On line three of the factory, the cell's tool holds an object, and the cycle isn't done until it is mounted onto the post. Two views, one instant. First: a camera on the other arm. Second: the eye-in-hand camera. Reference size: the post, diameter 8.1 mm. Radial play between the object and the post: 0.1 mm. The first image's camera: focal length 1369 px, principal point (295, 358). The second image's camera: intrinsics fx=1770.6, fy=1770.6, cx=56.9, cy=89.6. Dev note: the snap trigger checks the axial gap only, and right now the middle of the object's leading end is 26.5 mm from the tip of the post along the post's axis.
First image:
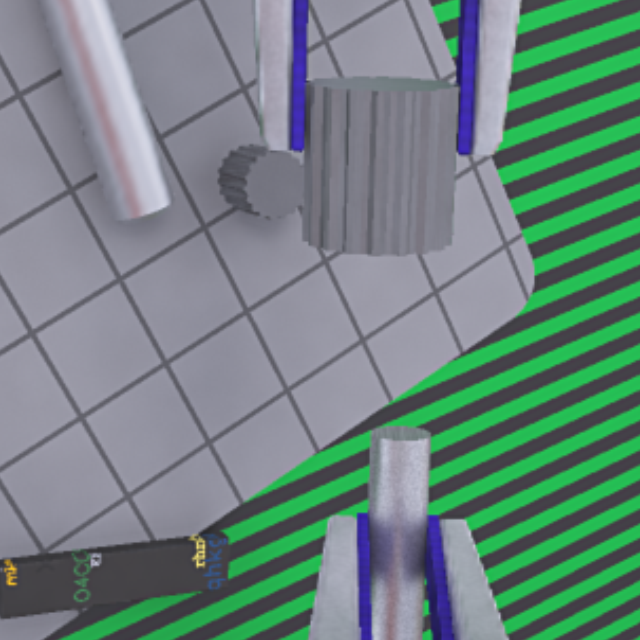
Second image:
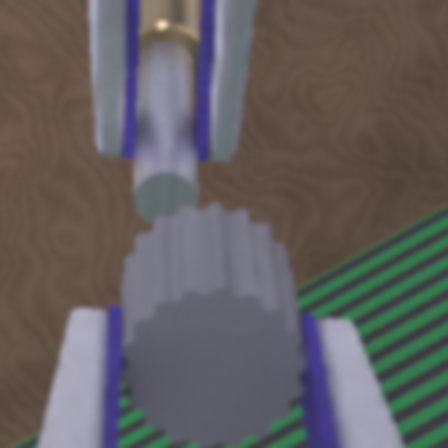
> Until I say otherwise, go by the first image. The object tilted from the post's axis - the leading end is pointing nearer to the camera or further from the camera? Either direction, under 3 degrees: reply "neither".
further

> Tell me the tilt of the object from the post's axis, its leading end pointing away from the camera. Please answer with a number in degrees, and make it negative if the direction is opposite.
5

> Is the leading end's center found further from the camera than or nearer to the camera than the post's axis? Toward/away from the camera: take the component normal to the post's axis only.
nearer

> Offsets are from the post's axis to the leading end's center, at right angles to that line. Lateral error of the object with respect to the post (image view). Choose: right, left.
Left

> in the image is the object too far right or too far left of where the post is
too far left
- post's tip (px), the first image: (400, 433)
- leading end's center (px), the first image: (376, 239)
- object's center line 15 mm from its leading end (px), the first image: (381, 120)
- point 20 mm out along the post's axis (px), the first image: (406, 285)
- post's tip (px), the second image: (165, 199)
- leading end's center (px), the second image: (207, 280)
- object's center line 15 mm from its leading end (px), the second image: (211, 348)
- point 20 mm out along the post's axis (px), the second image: (166, 288)
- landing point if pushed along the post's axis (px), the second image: (202, 162)
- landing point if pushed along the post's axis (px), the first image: (370, 443)
